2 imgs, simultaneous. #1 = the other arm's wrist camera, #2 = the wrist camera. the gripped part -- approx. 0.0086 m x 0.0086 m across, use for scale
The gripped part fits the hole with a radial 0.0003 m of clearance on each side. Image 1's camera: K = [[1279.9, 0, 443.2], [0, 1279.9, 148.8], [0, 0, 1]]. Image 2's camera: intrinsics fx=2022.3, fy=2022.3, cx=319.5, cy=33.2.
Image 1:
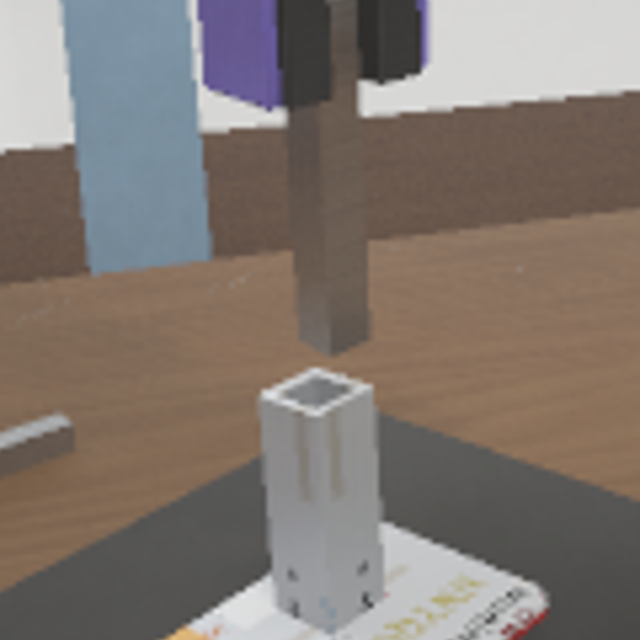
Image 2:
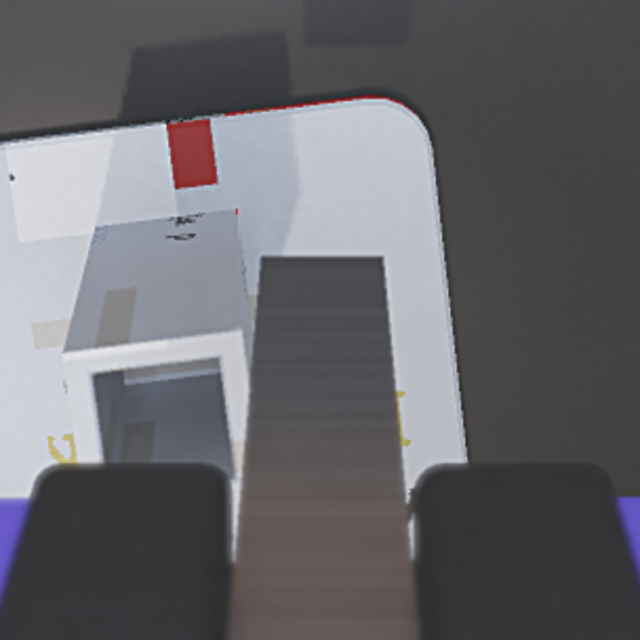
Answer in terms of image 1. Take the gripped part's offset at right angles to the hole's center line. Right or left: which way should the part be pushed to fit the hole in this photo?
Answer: It should be pushed to the left.

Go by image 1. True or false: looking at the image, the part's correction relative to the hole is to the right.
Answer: False

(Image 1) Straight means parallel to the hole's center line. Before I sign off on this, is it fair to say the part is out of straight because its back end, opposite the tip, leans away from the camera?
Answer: No

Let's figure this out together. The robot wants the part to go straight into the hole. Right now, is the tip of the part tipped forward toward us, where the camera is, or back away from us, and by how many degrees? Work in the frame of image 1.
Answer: Back away from us, 5 degrees.

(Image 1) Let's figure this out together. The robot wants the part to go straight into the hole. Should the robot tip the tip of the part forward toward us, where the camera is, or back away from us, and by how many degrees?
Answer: Forward toward us, 5 degrees.

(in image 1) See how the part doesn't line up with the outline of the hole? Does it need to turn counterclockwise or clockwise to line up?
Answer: counterclockwise

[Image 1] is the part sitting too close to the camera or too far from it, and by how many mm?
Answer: too far from the camera, 14.1 mm

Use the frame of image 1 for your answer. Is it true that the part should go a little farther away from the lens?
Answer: No

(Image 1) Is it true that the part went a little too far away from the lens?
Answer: Yes
